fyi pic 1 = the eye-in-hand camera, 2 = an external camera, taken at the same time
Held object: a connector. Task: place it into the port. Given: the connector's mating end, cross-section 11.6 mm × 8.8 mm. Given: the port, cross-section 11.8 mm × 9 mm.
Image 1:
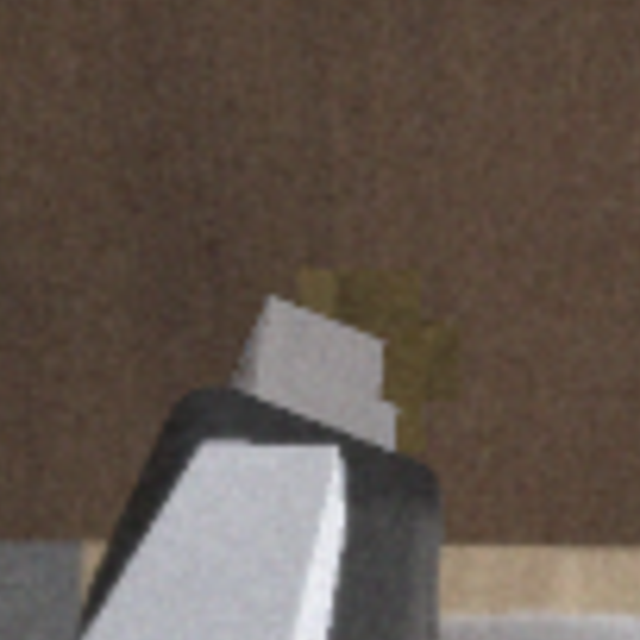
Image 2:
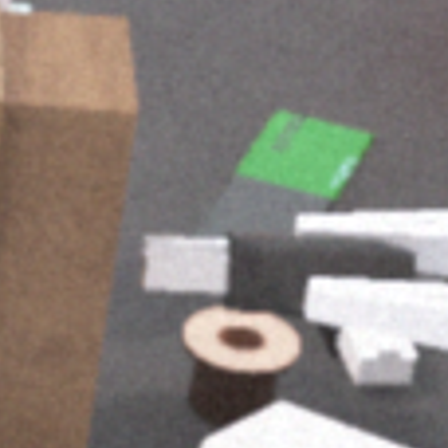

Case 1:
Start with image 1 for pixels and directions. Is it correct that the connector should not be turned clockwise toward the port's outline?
Yes

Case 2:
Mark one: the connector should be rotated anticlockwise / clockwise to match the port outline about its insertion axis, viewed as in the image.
anticlockwise

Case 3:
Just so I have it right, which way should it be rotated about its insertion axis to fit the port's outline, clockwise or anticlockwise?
Anticlockwise

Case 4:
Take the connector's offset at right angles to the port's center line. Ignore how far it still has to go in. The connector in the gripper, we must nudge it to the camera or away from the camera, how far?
Away from the camera, 1.1 mm.

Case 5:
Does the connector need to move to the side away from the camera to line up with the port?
Yes

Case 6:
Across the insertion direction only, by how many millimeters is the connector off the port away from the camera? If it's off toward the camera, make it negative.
-1.1 mm

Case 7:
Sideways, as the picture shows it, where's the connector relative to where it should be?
Too far left
